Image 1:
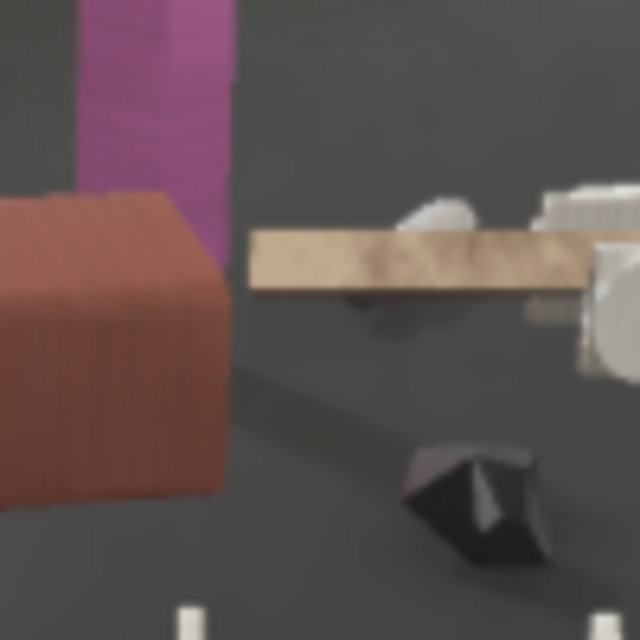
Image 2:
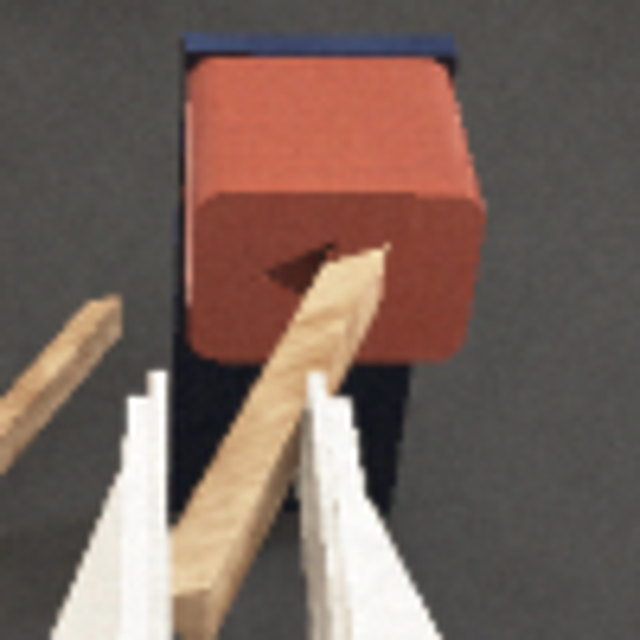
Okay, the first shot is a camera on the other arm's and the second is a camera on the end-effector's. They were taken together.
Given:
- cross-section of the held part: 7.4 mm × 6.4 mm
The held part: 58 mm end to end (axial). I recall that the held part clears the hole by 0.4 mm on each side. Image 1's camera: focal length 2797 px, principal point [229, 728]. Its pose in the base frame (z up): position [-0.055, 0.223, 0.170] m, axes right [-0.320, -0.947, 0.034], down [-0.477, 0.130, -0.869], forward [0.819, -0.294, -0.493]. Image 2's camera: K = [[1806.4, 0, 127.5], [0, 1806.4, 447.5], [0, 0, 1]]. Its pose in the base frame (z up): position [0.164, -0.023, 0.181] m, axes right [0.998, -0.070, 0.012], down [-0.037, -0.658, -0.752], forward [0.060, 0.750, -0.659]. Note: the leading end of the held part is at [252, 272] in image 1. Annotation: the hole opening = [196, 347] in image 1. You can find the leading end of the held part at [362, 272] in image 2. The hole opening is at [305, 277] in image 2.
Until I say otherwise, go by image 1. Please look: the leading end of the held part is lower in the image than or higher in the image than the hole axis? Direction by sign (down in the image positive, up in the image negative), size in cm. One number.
-0.72
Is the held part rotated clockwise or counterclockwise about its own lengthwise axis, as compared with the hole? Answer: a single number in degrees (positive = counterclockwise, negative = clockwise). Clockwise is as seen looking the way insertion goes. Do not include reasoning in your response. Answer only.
0
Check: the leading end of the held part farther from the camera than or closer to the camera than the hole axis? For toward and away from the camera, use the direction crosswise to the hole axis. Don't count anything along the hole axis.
Farther
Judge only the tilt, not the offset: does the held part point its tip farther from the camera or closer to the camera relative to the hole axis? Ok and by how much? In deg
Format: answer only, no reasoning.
Farther, 21°
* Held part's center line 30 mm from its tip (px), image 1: [546, 272]
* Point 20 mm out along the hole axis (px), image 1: [384, 335]
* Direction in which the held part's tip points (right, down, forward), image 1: [-0.99, -0.02, 0.11]
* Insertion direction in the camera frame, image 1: [-0.97, 0.10, -0.23]
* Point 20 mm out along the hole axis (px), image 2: [319, 392]
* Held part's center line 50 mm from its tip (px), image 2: [213, 557]
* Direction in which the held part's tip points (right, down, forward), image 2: [0.35, -0.56, 0.75]
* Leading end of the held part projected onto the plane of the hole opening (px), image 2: [356, 235]
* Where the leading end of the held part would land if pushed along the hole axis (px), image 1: [186, 276]
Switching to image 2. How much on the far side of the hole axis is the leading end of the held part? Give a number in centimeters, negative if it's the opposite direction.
-0.46
